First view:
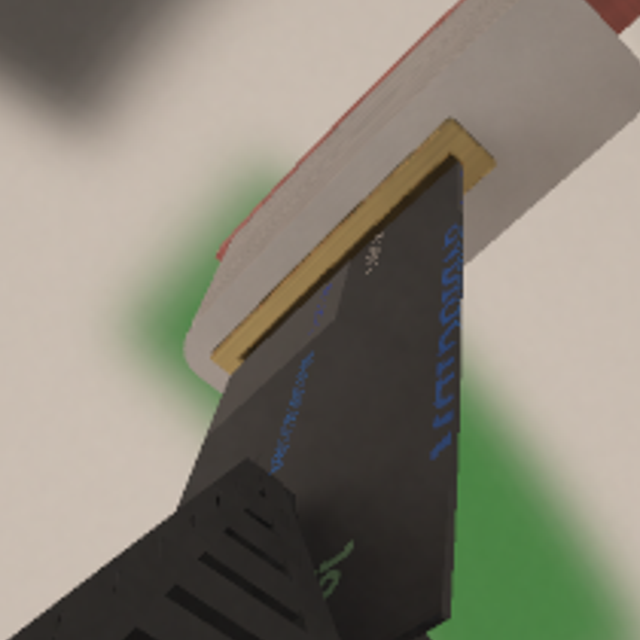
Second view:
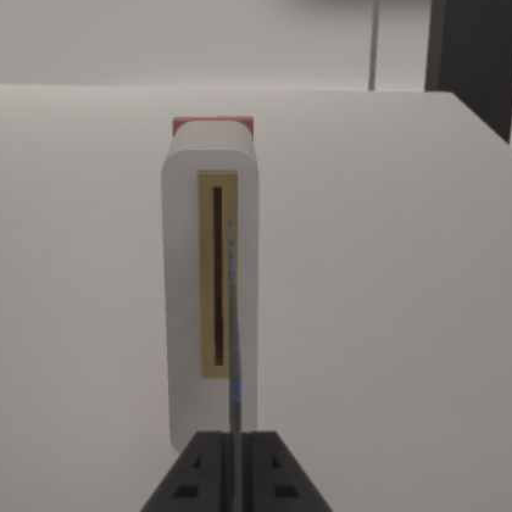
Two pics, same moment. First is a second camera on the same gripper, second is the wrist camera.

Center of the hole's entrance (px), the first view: (343, 266)
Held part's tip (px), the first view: (336, 276)
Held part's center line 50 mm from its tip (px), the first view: (280, 478)
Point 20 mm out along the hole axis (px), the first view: (334, 317)
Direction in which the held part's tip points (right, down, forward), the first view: [0.18, -0.67, 0.72]
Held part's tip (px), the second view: (230, 317)
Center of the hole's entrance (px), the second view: (218, 280)
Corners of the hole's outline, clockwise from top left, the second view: (212, 187), (221, 187), (223, 366), (215, 366)
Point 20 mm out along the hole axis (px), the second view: (217, 311)
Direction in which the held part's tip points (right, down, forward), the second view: [-0.02, -0.25, 0.97]
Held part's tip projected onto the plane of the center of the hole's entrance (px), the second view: (230, 293)
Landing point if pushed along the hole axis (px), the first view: (344, 239)
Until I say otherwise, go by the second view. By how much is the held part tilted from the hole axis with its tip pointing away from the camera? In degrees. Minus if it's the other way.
3
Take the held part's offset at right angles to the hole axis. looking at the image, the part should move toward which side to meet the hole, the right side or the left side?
the left side
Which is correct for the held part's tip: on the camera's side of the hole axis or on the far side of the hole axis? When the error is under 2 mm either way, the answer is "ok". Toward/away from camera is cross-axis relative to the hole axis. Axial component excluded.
Far side
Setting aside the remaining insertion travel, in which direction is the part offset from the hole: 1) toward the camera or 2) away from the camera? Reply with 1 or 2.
2
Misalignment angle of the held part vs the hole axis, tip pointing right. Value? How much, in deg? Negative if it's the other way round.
-1
